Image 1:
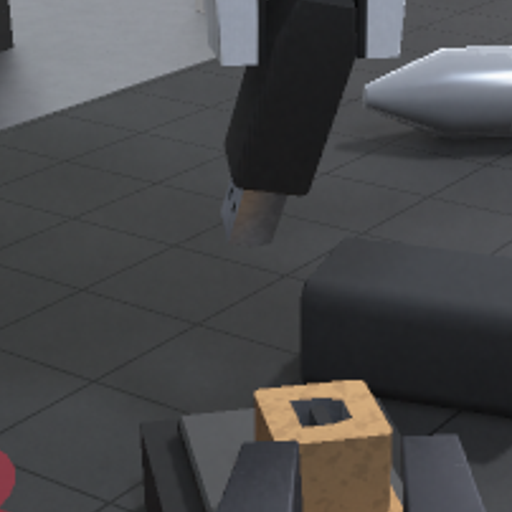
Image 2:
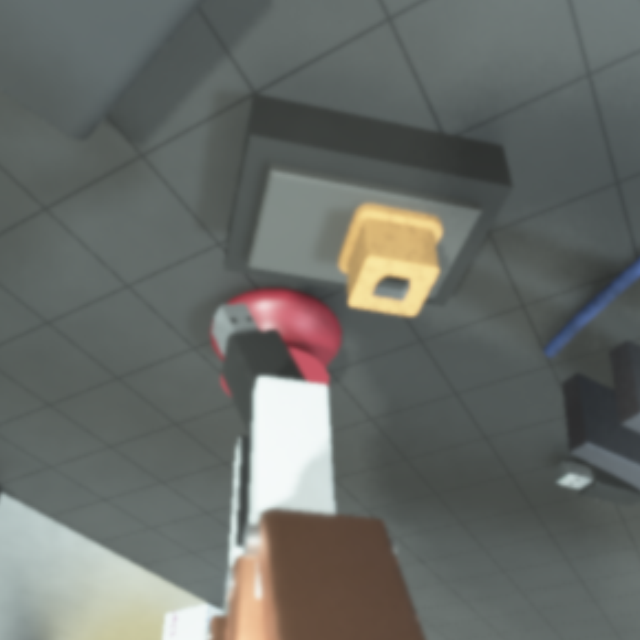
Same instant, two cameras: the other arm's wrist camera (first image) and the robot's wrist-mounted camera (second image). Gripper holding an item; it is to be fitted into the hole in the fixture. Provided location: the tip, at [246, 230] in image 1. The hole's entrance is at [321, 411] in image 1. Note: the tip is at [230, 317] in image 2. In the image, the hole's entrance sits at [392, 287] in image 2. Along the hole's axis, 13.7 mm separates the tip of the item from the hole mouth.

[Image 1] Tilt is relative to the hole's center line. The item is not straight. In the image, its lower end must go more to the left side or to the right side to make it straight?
right
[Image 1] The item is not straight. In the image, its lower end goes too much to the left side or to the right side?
left
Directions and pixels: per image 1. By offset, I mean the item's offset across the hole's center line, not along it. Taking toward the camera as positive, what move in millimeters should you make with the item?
35.3 mm
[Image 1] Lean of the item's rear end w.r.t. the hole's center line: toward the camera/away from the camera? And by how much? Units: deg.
toward, 18 degrees
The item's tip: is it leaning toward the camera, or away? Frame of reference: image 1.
away
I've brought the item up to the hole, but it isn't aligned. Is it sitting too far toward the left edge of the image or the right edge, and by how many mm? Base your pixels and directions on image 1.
The left edge, 11.0 mm
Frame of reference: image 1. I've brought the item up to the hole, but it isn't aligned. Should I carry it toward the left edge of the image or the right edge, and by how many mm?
The right edge, 11.0 mm
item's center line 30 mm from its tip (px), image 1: [296, 70]
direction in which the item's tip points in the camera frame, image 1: [-0.29, 0.65, 0.70]
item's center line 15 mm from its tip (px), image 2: [253, 361]
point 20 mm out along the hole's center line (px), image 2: [398, 354]
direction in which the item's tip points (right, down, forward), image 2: [-0.36, -0.69, 0.62]
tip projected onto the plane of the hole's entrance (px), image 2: [234, 272]
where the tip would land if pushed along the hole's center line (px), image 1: [248, 310]
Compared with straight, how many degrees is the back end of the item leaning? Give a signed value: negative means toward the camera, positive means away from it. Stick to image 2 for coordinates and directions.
-7°
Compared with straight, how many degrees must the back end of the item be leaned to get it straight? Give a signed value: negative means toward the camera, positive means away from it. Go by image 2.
+7°
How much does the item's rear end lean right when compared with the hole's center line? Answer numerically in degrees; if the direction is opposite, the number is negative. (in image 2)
22
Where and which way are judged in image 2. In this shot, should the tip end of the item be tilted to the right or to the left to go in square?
It should be tilted to the right.
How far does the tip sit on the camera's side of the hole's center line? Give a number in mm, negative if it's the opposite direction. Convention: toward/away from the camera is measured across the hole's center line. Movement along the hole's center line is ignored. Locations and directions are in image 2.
5.6
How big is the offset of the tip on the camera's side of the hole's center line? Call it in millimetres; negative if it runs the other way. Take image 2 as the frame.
5.6
